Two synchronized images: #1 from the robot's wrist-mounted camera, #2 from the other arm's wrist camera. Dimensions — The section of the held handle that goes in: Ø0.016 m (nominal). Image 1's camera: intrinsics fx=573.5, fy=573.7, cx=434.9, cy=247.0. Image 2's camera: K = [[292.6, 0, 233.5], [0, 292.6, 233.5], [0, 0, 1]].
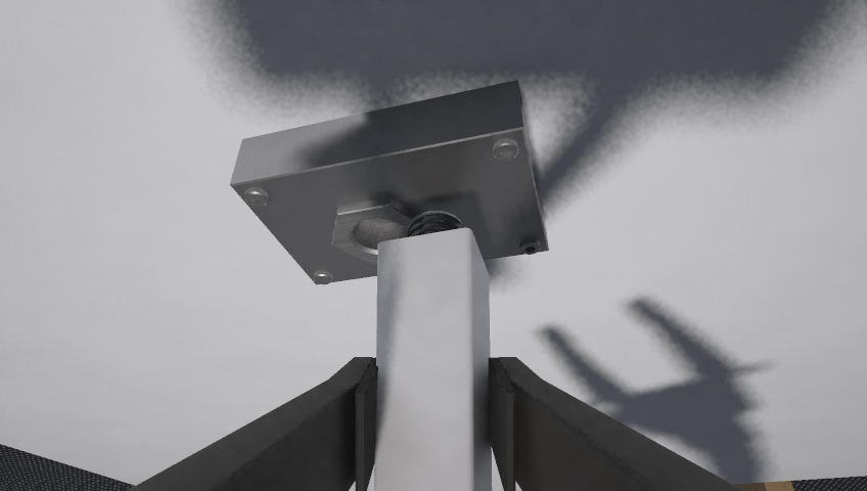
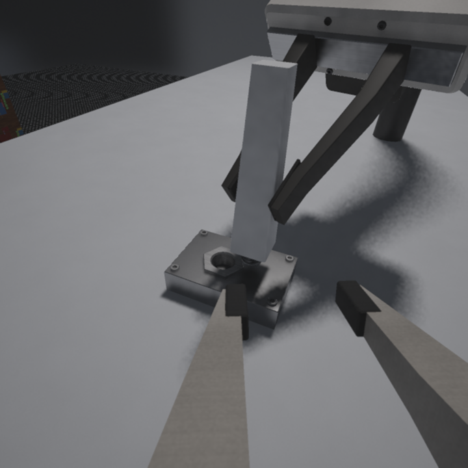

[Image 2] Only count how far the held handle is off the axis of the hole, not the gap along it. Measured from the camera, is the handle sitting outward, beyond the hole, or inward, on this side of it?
Inward
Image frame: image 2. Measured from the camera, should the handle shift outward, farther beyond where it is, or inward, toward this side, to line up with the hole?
Outward
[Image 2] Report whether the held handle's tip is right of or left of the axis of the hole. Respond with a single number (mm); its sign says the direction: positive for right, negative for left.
20.2
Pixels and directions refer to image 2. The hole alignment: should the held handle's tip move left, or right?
Left
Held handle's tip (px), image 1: (435, 226)
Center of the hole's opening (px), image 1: (379, 237)
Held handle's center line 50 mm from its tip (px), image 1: (435, 396)
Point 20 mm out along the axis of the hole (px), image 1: (375, 294)
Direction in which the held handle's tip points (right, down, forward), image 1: [0.00, -0.82, 0.58]
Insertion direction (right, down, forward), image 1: [0.01, -0.82, 0.57]
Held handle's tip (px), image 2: (251, 258)
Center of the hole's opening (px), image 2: (223, 260)
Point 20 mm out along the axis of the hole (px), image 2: (223, 238)
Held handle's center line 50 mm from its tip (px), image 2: (259, 197)
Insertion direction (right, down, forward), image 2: [-0.04, 0.79, 0.61]
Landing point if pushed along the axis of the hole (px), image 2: (251, 263)
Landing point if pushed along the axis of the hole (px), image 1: (435, 215)
